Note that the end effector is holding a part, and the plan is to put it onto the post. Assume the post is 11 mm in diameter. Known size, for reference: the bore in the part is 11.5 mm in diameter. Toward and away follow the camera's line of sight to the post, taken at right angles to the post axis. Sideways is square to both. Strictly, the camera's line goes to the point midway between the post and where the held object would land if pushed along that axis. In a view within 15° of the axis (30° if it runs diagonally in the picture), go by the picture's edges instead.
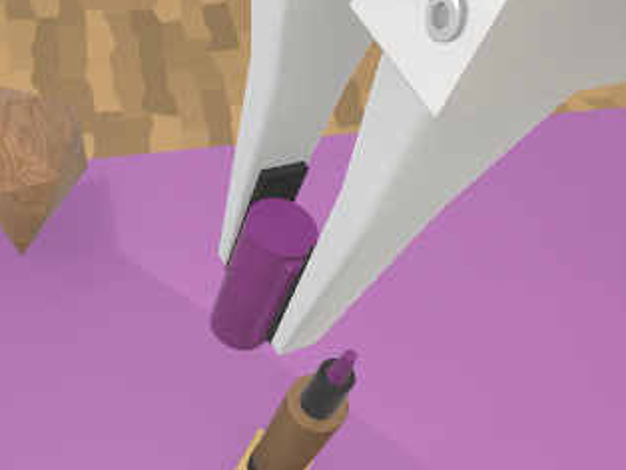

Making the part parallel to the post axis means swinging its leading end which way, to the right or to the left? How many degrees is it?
right, 2°
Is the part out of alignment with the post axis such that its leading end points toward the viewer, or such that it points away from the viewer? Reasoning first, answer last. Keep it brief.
Leading end at (239, 324)
30 mm back along its center line: (277, 240)
If it were straight, that would be at (267, 245)
The difference has a component of 9.8 px away from the viewer
At about 4.12 px/mm, that's 9.8 / 4.12 = 2.4 mm
Its rear end leans asin(2.4 / 30) = 5° that way, so its leading end points toward the viewer
=> toward
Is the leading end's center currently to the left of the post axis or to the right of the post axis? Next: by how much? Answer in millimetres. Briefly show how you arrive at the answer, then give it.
Leading end at (239, 324), post at (350, 355)
Gap along the axis ≈ 1.9 mm
Pushed straight on, it lands at (238, 328)
Its miss has a component of 112.1 px to the left
Scale that way ≈ 4.23 px/mm
Offset = 112.1 / 4.23 = 26.5 mm
=> left, 26.5 mm
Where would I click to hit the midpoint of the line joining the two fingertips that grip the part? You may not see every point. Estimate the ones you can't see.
(265, 300)
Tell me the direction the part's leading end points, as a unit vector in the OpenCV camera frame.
[-0.30, 0.44, 0.85]
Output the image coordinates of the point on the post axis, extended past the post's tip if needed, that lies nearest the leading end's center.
(353, 351)
